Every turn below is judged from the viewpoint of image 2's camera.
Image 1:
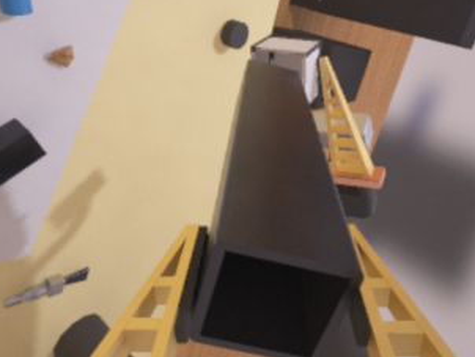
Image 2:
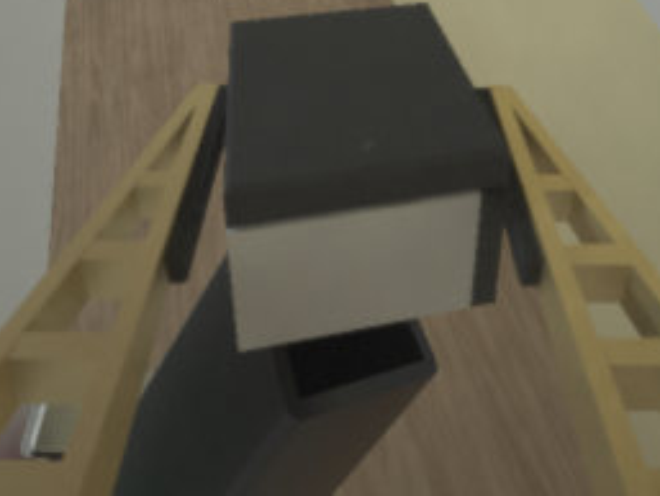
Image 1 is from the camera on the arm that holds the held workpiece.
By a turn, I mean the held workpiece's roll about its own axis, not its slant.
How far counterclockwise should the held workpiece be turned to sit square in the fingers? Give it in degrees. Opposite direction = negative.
-16.4
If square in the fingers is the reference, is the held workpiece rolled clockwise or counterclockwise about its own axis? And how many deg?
Counterclockwise, 16.4 deg
